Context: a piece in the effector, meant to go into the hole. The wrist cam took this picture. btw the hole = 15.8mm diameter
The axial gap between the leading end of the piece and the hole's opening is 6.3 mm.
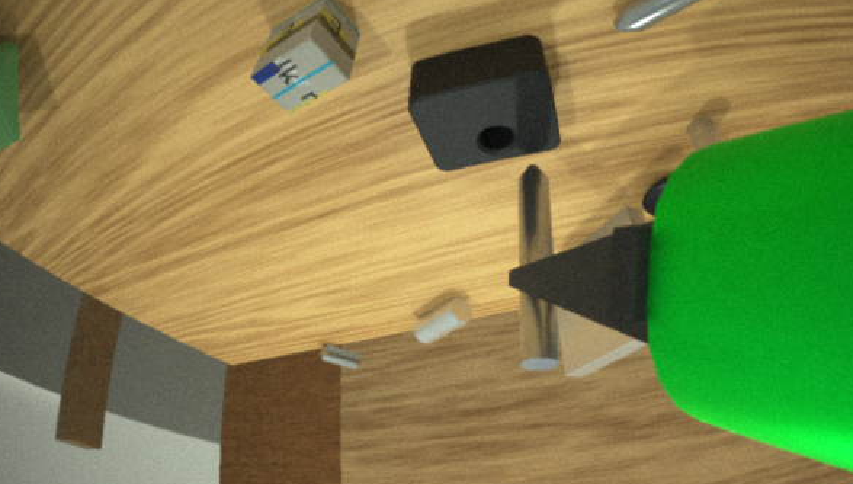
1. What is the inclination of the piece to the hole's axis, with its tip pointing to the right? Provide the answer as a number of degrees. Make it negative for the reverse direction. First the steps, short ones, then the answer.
Tip at (532, 167)
50 mm back along its center line: (536, 259)
If it were straight, that would be at (547, 259)
The difference has a component of 10.9 px to the left
At about 2.45 px/mm, that's 10.9 / 2.45 = 4.4 mm
Its rear end leans asin(4.4 / 50) = 5° that way, so its tip points to the right
Answer: 5
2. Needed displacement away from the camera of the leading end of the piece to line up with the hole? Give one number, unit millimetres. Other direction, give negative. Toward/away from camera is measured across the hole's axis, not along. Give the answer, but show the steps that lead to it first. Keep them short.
Tip at (532, 167), hole at (496, 140)
Gap along the axis ≈ 6.3 mm
Pushed straight in, it lands at (531, 157)
Its miss has a component of 21.8 px further from the camera
Scale that way ≈ 1.47 px/mm
Offset = 21.8 / 1.47 = 14.8 mm
Answer: -14.8
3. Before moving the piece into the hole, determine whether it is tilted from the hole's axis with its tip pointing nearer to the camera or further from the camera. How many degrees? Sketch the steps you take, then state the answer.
If it were straight, the piece would be seen about 49° from end-on
It's seen about 48° from end-on
Its rear end leans 49 - 48 = 1° nearer to the camera, so its tip points further from the camera
Answer: 1° further
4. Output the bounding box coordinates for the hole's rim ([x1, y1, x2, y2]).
[479, 128, 514, 152]
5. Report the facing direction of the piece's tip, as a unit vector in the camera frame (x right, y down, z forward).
[-0.02, -0.90, 0.44]
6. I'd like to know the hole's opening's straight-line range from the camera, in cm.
21.8 cm
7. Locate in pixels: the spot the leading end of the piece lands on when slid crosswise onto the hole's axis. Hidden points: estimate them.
(497, 150)
